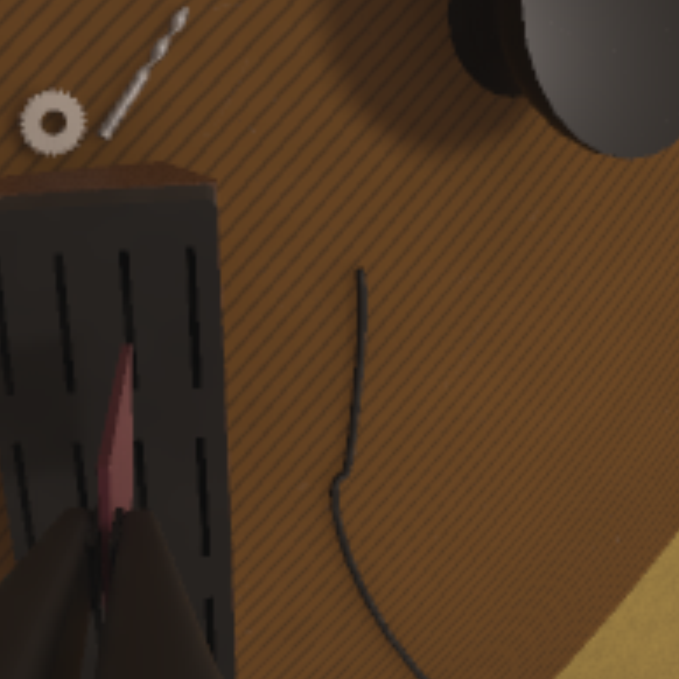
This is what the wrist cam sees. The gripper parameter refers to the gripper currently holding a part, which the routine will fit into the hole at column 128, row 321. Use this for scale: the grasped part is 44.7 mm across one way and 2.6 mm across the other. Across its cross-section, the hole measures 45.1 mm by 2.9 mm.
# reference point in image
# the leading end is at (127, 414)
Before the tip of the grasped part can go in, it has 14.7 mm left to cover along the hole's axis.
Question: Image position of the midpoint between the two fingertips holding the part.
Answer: (110, 539)
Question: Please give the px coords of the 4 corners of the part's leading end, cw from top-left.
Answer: (121, 343), (130, 343), (133, 481), (125, 481)
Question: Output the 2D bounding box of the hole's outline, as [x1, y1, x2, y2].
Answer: [118, 249, 138, 390]
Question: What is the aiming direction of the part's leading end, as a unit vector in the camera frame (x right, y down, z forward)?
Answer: [-0.02, -0.28, 0.96]
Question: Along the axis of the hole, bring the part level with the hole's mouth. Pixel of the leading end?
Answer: (131, 397)
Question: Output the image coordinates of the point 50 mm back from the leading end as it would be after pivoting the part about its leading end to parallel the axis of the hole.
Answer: (111, 492)
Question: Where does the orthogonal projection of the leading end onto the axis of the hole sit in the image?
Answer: (124, 336)
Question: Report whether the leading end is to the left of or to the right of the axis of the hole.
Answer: Right
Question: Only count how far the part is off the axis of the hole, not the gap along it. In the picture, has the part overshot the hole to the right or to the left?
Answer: It has overshot to the right.
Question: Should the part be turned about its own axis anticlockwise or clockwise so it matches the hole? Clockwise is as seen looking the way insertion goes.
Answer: Anticlockwise
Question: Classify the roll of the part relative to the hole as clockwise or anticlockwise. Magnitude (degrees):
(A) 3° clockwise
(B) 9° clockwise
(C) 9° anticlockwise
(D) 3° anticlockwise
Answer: A
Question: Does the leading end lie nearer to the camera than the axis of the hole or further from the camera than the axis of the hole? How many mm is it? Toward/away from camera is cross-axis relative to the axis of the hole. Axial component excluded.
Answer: Further, 23.8 mm
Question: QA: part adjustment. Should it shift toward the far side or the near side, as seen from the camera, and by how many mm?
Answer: Near side, 23.8 mm
